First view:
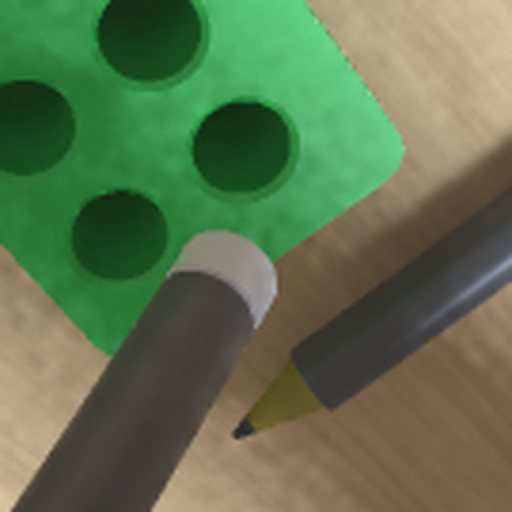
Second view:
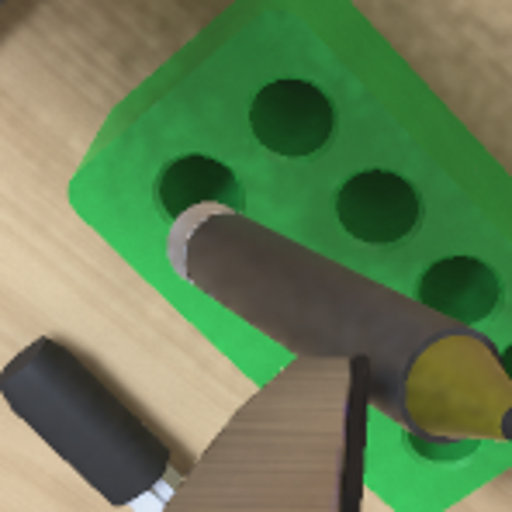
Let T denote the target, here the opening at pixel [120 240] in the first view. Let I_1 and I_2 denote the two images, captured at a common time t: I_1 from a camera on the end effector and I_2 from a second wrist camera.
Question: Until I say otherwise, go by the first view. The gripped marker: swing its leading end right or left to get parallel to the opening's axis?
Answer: left
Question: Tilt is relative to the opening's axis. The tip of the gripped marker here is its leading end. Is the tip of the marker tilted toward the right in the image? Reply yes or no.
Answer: yes
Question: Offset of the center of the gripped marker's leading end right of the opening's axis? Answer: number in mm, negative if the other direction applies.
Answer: 13.8
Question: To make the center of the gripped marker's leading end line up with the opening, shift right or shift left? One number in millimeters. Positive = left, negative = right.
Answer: 13.8
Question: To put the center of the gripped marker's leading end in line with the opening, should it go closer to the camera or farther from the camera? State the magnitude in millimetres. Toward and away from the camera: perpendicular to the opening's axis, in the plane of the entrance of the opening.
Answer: farther, 5.4 mm
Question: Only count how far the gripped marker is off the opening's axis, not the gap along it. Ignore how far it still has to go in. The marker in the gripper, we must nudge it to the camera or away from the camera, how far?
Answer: Away from the camera, 5.4 mm.
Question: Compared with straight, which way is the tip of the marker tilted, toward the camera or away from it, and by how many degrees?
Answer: Toward the camera, 4°
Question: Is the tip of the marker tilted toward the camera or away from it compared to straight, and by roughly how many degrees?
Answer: Toward the camera, 4°
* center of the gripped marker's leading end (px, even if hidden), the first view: (232, 268)
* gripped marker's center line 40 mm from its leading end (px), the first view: (103, 477)
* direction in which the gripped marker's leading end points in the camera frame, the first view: [0.49, -0.65, 0.59]
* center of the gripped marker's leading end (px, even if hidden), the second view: (205, 242)
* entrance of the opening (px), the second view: (290, 120)
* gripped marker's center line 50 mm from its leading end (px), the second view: (337, 320)
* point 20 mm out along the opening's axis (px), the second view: (277, 169)
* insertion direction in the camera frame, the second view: [0.00, -0.37, 0.93]
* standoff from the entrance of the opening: 27.2 mm
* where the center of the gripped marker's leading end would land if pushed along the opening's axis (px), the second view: (229, 170)
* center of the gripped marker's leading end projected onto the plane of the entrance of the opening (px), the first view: (200, 182)
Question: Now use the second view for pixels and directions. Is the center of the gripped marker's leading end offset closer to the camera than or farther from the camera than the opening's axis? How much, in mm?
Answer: farther, 12.7 mm
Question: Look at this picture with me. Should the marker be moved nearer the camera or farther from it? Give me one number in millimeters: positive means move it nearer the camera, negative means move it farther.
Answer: +12.7 mm
